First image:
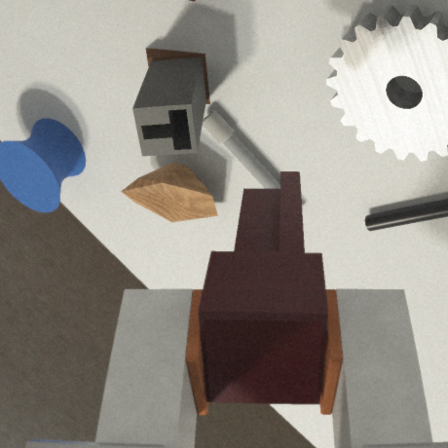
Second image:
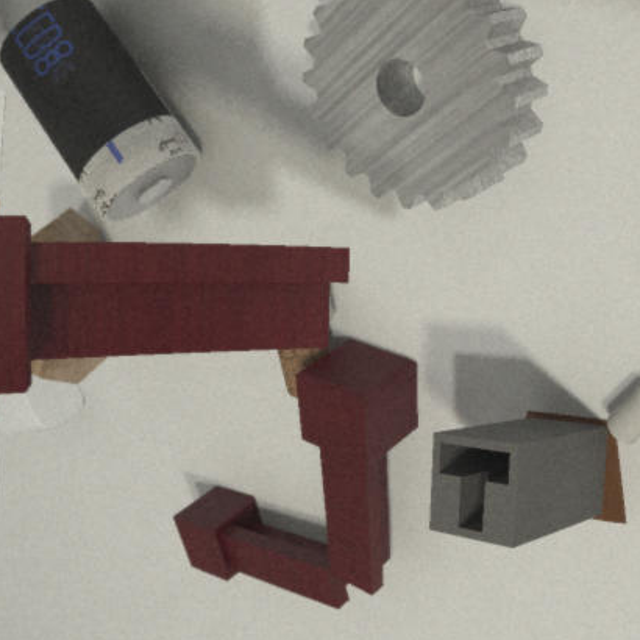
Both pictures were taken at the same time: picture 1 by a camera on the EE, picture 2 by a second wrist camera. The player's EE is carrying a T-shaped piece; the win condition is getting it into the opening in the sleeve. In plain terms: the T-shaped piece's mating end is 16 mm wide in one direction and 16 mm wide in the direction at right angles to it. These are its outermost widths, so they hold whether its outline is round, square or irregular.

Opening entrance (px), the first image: x=165, y=131
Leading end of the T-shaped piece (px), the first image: x=271, y=196
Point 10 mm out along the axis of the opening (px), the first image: x=161, y=146
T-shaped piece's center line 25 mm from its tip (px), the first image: x=269, y=237
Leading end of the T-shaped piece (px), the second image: x=321, y=297
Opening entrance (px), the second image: x=472, y=489
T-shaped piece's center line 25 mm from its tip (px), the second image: x=178, y=298
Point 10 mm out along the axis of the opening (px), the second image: x=443, y=496
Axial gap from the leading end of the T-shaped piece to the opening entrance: 42.8 mm
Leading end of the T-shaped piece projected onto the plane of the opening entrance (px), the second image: x=471, y=302
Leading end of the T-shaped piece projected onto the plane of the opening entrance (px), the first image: x=270, y=121
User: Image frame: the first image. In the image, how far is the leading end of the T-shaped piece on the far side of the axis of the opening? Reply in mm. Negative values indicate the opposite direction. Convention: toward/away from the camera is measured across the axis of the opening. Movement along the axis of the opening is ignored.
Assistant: -9.2
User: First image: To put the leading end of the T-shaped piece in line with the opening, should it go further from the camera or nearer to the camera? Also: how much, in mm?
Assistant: 9.2 mm further
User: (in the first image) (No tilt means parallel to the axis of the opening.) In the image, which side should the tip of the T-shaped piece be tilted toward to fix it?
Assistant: Left
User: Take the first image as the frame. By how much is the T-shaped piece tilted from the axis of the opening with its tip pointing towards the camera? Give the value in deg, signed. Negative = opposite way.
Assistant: -13
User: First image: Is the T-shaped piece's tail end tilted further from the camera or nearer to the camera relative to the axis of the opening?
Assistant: Nearer
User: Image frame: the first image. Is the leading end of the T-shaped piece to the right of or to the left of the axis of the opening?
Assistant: Right
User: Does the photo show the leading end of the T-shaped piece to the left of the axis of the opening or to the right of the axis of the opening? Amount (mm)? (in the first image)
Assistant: 36.2 mm right
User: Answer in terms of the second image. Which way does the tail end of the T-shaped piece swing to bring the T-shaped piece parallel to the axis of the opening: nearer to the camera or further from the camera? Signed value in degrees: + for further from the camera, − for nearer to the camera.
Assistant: -14
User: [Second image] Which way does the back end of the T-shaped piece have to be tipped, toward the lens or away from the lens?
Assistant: Toward the lens
